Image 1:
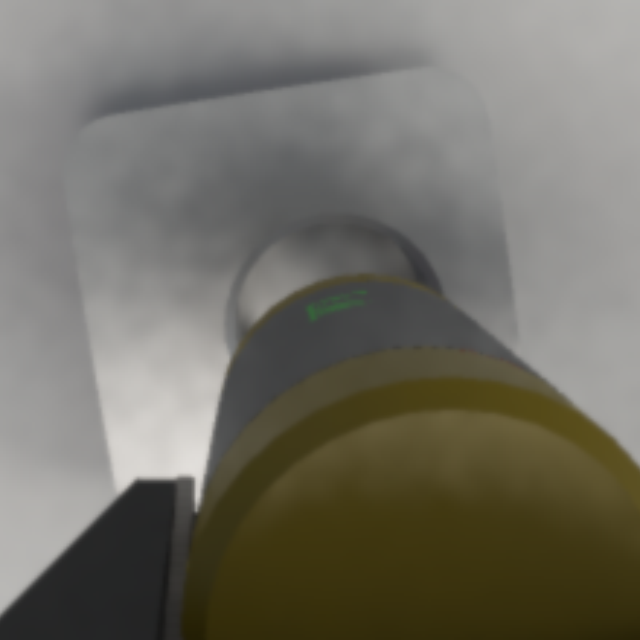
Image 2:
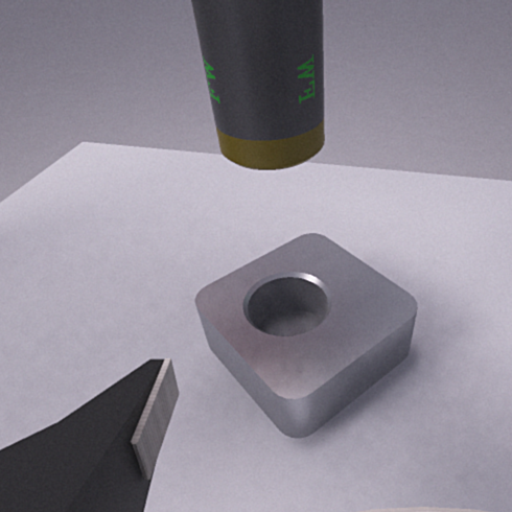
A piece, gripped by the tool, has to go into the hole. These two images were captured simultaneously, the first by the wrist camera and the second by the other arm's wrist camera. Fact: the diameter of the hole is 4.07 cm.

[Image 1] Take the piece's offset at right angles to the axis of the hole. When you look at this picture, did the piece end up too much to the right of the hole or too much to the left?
left

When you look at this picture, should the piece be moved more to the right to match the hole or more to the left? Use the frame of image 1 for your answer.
right

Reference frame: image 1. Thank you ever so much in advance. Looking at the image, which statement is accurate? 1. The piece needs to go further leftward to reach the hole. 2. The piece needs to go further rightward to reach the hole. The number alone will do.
2
